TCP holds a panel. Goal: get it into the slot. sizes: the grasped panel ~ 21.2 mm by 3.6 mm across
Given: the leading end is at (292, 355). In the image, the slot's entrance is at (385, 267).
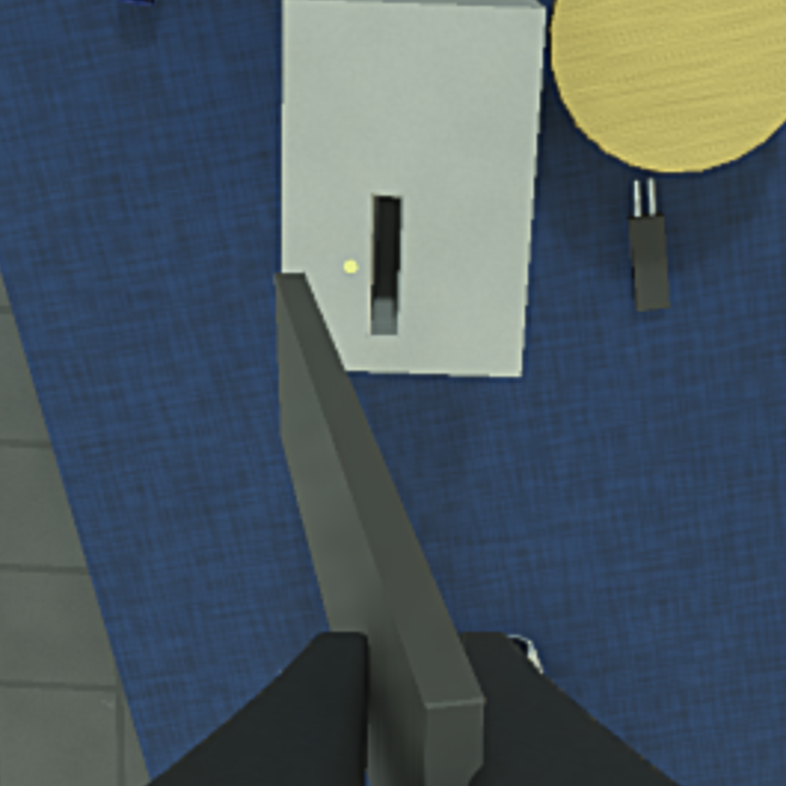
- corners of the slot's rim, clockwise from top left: (373, 196), (402, 197), (397, 336), (369, 335)
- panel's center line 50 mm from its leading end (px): (348, 527)
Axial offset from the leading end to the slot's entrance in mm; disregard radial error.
Unclear when looking along the axis: about 39 to 62 mm. A side view would settle it.
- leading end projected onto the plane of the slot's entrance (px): (316, 267)
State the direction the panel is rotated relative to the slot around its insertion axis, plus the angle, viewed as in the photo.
counterclockwise, 2.3°
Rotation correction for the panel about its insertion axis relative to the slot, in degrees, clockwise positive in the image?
+2.3
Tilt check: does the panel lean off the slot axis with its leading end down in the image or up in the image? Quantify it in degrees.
up, 1.0 degrees
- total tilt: 10.5 degrees
